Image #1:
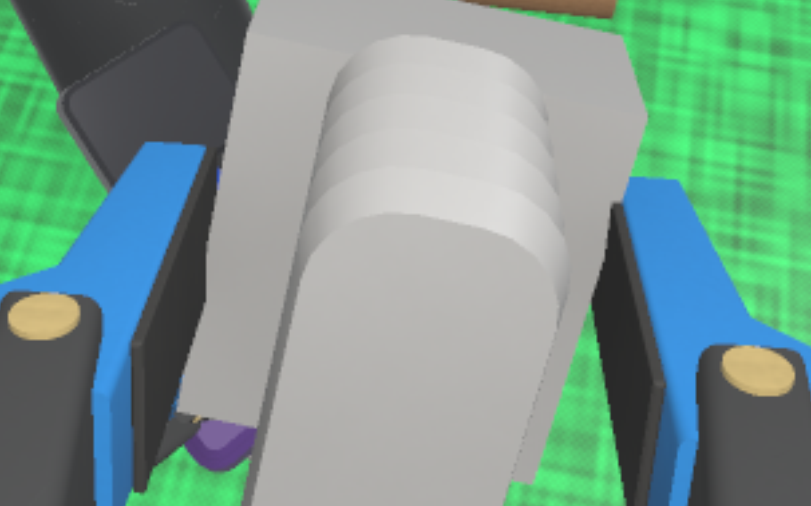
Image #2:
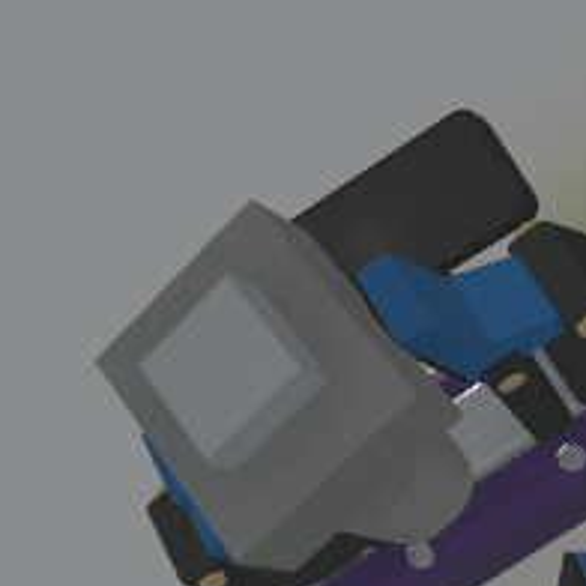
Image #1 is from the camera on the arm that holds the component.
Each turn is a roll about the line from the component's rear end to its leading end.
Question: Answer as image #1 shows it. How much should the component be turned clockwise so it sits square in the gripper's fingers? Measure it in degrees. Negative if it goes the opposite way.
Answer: -9
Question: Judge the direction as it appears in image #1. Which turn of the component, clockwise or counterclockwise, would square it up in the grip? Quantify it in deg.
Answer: 9° counterclockwise
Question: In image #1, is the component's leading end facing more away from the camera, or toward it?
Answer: Away
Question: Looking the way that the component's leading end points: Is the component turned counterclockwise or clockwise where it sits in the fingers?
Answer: Clockwise
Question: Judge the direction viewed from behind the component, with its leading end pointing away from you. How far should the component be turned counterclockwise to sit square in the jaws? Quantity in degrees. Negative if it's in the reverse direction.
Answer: 9
